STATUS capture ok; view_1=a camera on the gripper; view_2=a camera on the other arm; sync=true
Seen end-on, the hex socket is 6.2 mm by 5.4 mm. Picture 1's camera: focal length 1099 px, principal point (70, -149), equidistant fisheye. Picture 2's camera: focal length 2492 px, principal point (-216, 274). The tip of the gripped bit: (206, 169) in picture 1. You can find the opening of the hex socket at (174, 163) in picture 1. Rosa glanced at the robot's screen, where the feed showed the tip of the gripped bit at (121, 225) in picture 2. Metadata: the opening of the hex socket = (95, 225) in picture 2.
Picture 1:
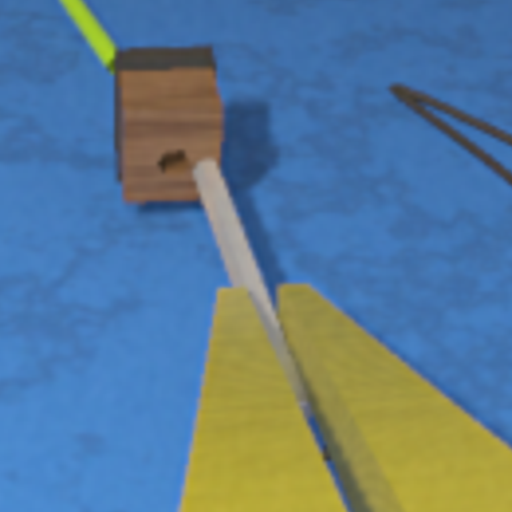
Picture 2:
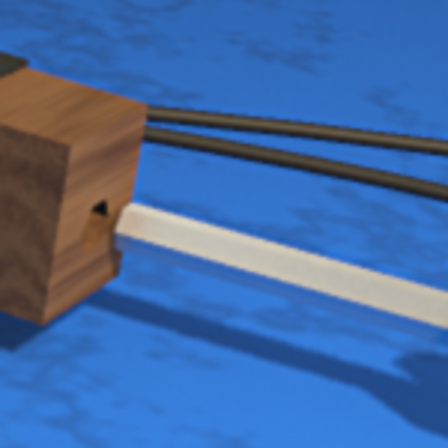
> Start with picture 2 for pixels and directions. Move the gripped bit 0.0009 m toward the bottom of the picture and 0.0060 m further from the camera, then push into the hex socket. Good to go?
Not yet. That move goes the wrong way. Swing the gripped bit's rear end 2 degrees toward the bottom of the picture and 5 degrees nearer to the camera, pivoting on its leading end. Twist it 3 degrees anticlockwise, as seen from its rear end. Move the gripped bit 0.0009 m toward the bottom of the picture and 0.0060 m nearer to the camera. Then guide it straight in.
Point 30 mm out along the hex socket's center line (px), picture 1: (189, 263)
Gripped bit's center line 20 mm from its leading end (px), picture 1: (229, 233)
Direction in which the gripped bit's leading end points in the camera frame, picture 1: [-0.09, -0.29, 0.95]
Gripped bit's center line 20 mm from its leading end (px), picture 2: (300, 276)
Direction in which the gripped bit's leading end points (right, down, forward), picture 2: [-0.88, -0.28, 0.40]
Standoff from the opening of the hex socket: 0.0004 m
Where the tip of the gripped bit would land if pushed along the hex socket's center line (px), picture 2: (118, 224)
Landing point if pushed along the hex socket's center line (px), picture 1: (206, 168)
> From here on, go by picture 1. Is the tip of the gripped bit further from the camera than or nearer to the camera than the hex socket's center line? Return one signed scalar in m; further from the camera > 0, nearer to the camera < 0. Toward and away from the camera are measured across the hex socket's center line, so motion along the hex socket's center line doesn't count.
+0.0026
